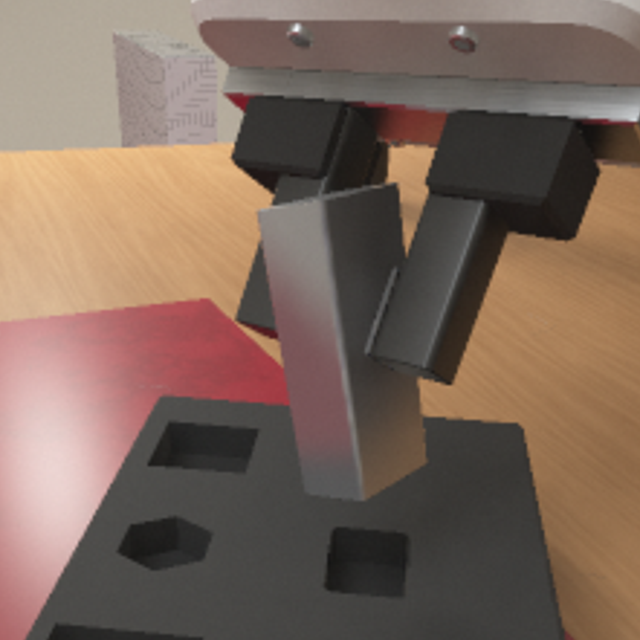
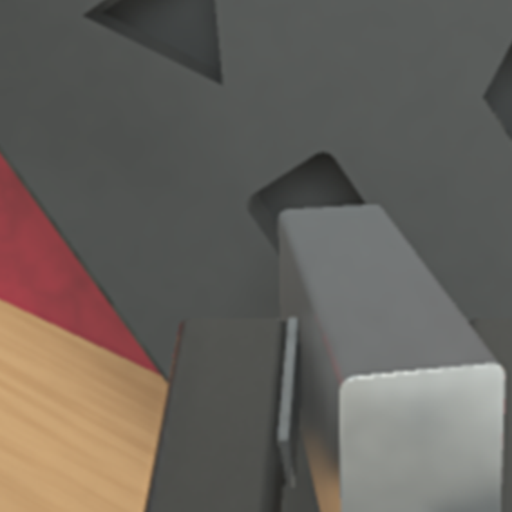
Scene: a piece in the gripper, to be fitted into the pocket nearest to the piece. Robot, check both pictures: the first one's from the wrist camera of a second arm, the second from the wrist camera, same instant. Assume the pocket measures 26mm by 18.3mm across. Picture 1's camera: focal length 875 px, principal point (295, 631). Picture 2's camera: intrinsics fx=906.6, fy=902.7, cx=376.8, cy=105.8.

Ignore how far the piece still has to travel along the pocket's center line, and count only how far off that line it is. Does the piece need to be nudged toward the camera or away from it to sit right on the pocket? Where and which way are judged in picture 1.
Toward it
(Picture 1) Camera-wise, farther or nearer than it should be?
Farther
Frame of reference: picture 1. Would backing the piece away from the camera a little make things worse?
Yes
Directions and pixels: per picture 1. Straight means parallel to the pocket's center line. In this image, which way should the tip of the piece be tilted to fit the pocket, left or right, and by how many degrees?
Left, 13 degrees
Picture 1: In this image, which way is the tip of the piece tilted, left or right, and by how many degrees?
Right, 13 degrees
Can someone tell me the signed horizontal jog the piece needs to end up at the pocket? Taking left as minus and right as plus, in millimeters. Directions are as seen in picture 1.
+2.1 mm
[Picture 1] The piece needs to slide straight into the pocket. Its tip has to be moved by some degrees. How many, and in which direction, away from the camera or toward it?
10 degrees, away from the camera.
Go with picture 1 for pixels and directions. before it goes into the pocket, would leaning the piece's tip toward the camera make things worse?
yes
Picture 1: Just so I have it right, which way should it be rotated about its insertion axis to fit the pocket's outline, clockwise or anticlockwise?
Anticlockwise
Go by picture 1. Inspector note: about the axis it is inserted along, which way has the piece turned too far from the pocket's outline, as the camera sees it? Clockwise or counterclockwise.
clockwise
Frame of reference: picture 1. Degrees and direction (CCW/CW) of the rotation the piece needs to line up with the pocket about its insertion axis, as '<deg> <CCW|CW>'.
34 CCW
